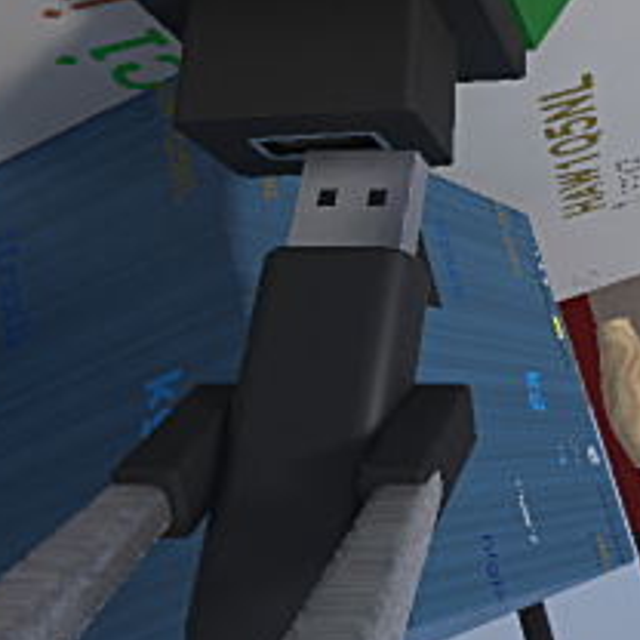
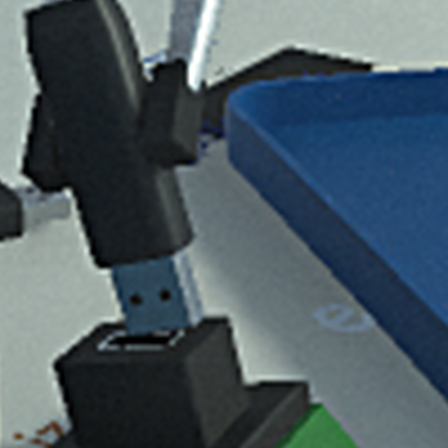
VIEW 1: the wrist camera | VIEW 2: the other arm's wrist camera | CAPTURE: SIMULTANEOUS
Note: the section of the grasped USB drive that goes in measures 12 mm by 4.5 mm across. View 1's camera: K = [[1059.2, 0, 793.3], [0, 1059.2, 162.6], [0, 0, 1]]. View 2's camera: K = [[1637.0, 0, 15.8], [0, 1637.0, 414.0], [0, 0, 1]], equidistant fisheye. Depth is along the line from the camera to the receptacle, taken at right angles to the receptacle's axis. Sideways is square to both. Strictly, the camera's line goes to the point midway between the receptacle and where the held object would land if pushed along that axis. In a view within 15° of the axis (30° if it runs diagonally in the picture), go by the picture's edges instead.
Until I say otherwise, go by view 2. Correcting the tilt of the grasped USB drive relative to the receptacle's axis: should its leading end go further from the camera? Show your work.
If it were straight, the grasped USB drive would be seen about 71° from end-on
It's seen about 77° from end-on
Its back end leans 77 - 71 = 6° further from the camera, so its leading end points nearer to the camera
Answer: Yes
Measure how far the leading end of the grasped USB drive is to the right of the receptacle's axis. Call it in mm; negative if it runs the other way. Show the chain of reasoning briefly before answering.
Leading end at (167, 327), receptacle at (140, 339)
Gap along the axis ≈ 1.8 mm
Pushed straight in, it lands at (169, 337)
Its miss has a component of 28.9 px to the right
Scale that way ≈ 6.35 px/mm
Offset = 28.9 / 6.35 = 4.6 mm
Answer: 4.6
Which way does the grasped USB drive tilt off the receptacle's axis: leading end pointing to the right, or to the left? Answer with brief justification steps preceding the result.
Leading end at (167, 327)
50 mm back along its center line: (72, 19)
If it were straight, that would be at (84, 18)
The difference has a component of 11.2 px to the left
At about 6.68 px/mm, that's 11.2 / 6.68 = 1.7 mm
Its back end leans asin(1.7 / 50) = 2° that way, so its leading end points to the right
Answer: Right
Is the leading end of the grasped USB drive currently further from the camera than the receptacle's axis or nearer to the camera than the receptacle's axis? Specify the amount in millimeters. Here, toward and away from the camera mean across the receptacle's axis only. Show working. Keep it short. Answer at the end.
View 2: leading end at (167, 327), receptacle at (140, 339)
View 1: leading end at (368, 157), receptacle at (322, 145)
Let g be the gap along the axis, d the offset away from view 2's camera, and s the offset to the right in view 2
s ≈ 4.6 mm
In view 2 it looks 0.9 mm out along the axis: 0.95 g + 0.32 d = 0.9
In view 1 it looks 4.8 mm across the axis (right is positive): -0.82 d + 0.57 s = 4.8
Solving: g = 1.8 mm, d = -2.7 mm
Answer: 2.7 mm nearer
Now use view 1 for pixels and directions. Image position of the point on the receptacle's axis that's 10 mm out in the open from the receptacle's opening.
(315, 232)
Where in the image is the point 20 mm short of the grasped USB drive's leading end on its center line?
(336, 335)
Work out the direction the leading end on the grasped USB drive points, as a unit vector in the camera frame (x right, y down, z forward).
[0.00, -0.91, 0.41]
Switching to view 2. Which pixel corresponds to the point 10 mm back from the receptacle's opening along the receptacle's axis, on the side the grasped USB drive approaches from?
(124, 281)
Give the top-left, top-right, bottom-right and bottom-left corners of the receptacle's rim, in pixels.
(101, 347), (115, 335), (180, 332), (166, 344)
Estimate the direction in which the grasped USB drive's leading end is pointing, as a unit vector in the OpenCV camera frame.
[0.30, 0.92, 0.25]
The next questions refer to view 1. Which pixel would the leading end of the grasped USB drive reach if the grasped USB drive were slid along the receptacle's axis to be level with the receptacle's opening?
(369, 141)
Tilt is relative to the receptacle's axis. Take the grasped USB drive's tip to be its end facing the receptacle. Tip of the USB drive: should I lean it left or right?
Left.
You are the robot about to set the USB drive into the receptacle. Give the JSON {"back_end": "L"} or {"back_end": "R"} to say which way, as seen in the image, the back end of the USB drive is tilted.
{"back_end": "L"}
